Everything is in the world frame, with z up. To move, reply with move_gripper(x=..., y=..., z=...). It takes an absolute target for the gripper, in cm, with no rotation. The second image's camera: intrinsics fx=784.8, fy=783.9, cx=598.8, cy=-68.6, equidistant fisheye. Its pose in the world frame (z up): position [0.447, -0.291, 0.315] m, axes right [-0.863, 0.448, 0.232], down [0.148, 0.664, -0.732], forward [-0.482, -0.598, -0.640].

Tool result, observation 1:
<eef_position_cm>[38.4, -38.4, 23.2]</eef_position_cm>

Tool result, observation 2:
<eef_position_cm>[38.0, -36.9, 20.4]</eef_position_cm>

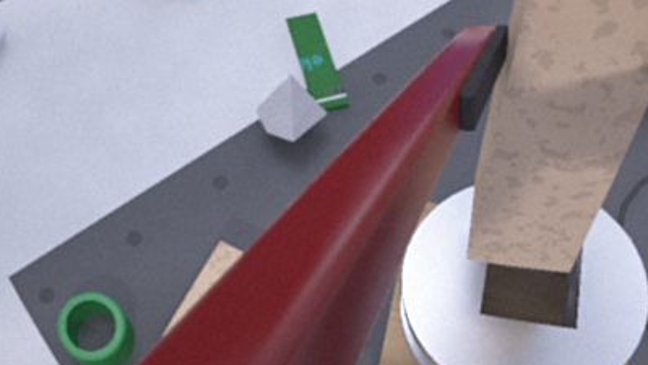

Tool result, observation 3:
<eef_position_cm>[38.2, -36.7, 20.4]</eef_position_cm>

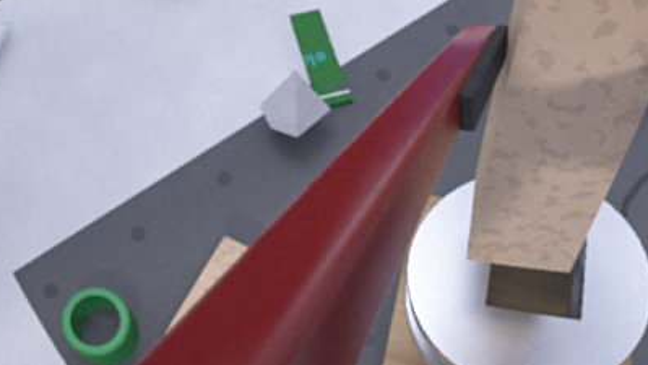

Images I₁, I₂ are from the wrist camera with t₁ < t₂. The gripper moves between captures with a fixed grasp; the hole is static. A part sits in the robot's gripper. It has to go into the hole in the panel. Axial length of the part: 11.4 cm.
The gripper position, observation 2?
[38.0, -36.9, 20.4]
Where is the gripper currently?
[38.2, -36.7, 20.4]
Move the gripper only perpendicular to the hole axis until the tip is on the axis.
move_gripper(x=37.7, y=-36.0, z=20.4)
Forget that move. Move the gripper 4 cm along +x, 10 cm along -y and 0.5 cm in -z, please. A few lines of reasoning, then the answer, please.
Now at [38.2, -36.7, 20.4]
Move by [4.0, -10.0, -0.5]
x: 38.2 + 4.0 = 42.2
y: -36.7 - 10.0 = -46.7
z: 20.4 - 0.5 = 19.9
So: move_gripper(x=42.2, y=-46.7, z=19.9)
